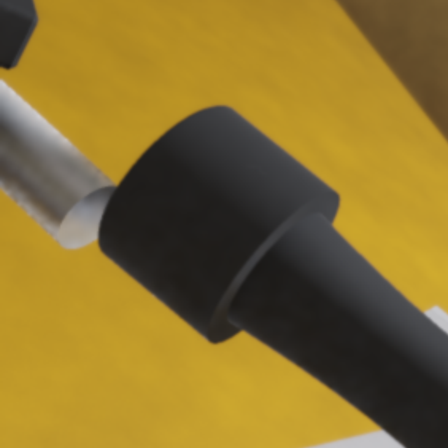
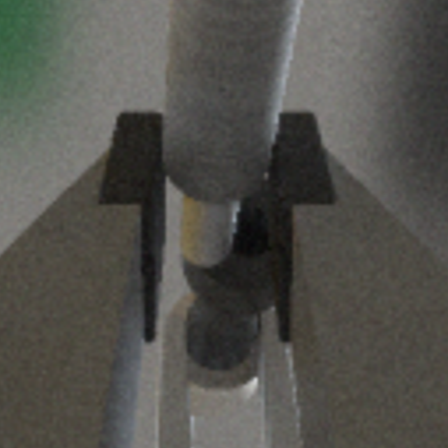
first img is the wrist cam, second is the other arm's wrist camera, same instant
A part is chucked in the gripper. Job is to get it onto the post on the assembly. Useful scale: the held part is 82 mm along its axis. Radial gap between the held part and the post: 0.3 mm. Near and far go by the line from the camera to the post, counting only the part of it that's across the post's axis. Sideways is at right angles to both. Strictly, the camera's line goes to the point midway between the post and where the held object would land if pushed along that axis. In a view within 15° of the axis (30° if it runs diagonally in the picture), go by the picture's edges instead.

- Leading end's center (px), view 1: (169, 180)
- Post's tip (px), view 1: (92, 217)
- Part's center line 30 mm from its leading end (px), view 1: (423, 387)
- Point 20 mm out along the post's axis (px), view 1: (247, 360)
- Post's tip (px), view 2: (205, 242)
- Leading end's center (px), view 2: (248, 231)
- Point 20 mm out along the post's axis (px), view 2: (197, 301)
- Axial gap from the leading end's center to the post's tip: 0.27 cm
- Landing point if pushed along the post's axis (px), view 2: (250, 222)
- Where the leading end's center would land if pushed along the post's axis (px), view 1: (149, 162)
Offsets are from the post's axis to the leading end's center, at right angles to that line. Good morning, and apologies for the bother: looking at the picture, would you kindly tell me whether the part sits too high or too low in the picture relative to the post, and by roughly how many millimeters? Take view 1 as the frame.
Too high, by 7.0 mm
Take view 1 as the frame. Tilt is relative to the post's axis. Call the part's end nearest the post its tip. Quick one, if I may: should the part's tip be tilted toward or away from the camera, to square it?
Away
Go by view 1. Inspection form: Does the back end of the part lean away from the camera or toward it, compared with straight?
The back end leans 6° away from the camera.
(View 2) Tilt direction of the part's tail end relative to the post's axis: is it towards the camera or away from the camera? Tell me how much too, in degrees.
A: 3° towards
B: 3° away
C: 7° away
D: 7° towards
C
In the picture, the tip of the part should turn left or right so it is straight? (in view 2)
left
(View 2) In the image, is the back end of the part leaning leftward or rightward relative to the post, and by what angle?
Leftward, 2°
